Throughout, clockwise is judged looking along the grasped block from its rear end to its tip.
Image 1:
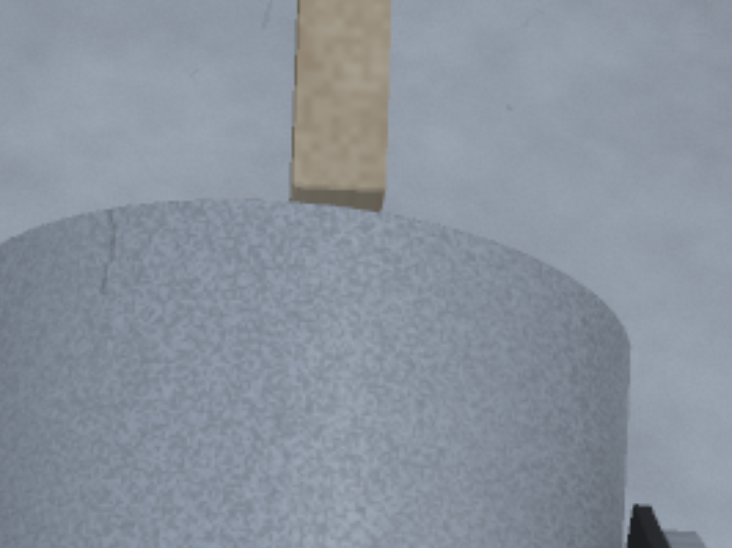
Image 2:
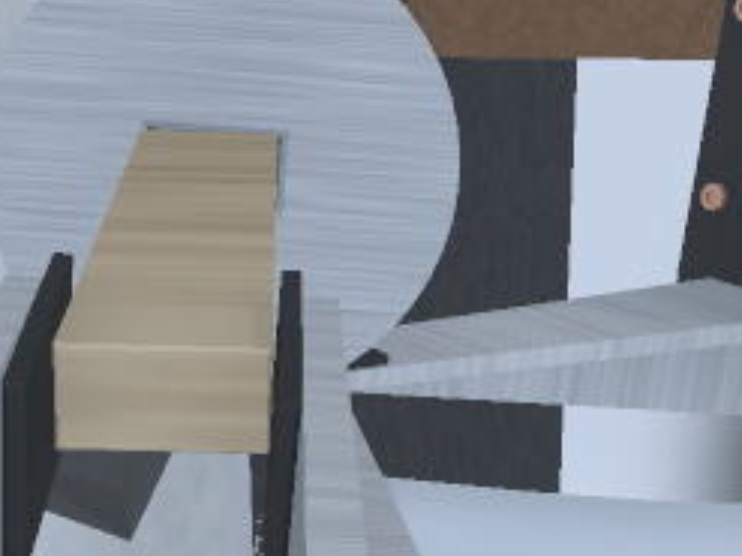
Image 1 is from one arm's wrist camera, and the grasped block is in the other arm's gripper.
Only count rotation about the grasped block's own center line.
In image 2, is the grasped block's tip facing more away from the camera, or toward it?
Away
